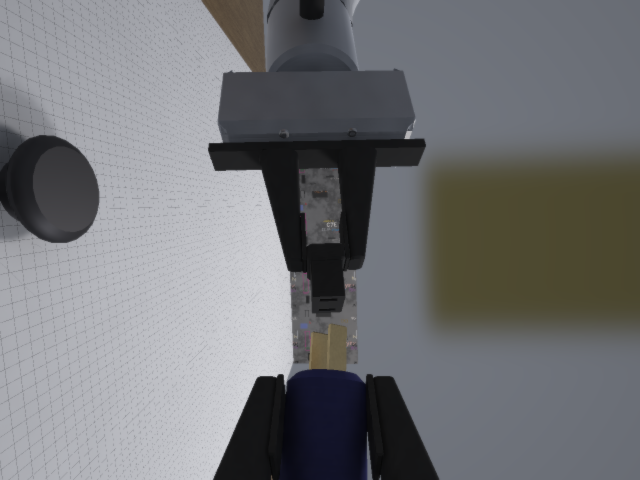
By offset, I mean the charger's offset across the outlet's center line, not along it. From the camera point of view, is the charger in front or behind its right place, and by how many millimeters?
In front, 22 mm

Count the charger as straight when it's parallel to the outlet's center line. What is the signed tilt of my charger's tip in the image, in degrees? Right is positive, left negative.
6°

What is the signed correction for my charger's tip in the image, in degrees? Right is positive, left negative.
-6°

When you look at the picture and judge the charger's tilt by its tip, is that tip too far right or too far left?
The tip is too far right.
